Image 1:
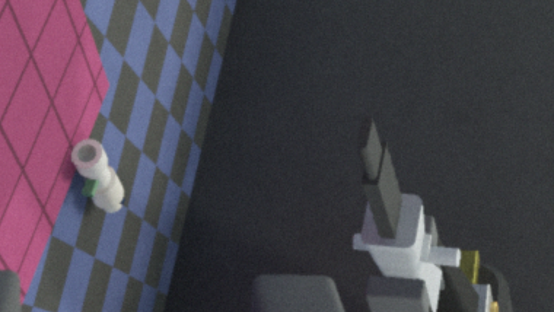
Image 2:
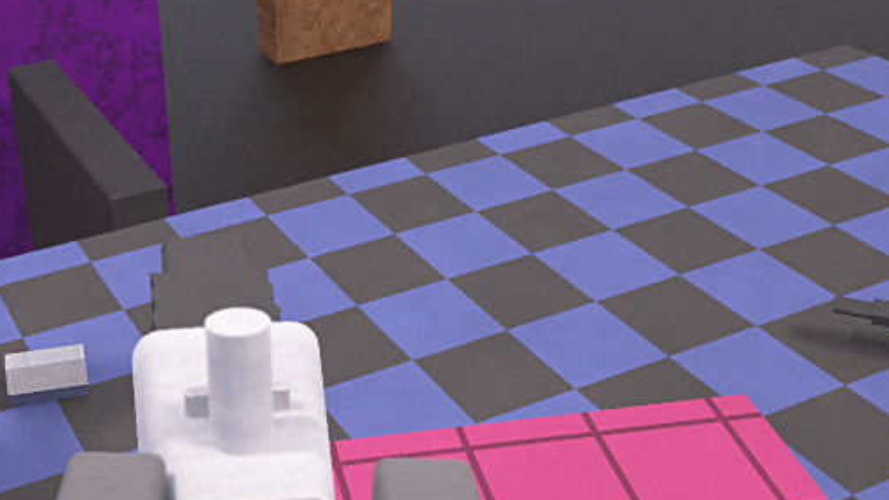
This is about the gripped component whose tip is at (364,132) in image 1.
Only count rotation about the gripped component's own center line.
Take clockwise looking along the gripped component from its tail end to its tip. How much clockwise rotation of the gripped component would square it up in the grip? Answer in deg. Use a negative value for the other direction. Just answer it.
3
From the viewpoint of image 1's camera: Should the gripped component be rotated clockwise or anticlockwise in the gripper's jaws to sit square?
Anticlockwise
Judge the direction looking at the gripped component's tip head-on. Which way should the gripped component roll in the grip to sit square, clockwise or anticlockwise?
Anticlockwise
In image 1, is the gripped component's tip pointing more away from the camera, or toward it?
Toward
